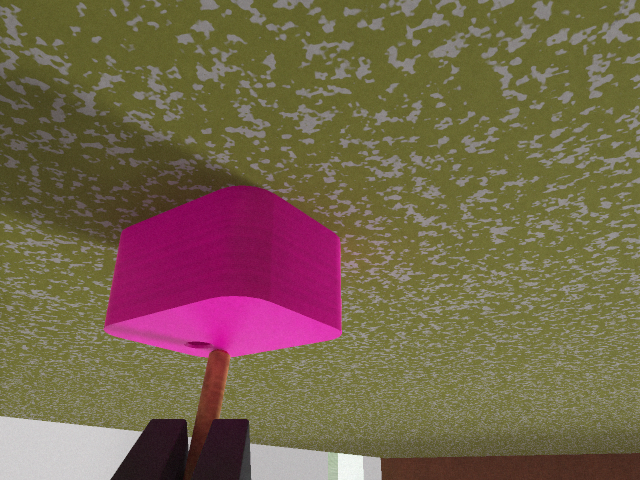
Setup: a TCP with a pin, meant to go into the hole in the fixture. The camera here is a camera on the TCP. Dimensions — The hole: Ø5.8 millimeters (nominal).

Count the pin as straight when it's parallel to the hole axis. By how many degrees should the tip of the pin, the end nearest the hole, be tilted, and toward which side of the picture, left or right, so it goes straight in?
6° to the left

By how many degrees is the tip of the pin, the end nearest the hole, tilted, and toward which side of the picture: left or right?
6° to the right

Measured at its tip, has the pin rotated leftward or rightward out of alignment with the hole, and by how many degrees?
Rightward, 6°

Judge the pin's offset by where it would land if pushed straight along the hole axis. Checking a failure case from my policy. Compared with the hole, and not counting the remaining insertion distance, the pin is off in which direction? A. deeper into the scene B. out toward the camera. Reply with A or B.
A

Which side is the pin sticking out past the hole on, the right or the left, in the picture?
right

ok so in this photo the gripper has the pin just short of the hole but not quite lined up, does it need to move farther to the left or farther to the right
farther to the left

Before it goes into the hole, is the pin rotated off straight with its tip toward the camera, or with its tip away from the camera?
It's rotated with its tip away from the camera.

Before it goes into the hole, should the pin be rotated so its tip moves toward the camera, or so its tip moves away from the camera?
It should be rotated so its tip moves toward the camera.

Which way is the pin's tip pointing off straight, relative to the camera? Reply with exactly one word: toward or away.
away
